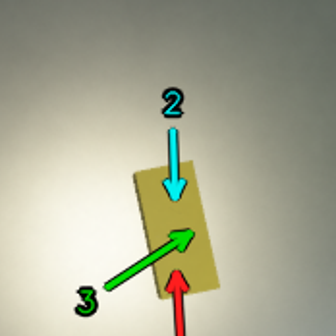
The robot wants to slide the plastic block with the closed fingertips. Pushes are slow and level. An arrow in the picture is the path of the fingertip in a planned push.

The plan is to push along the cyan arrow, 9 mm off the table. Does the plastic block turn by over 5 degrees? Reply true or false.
false
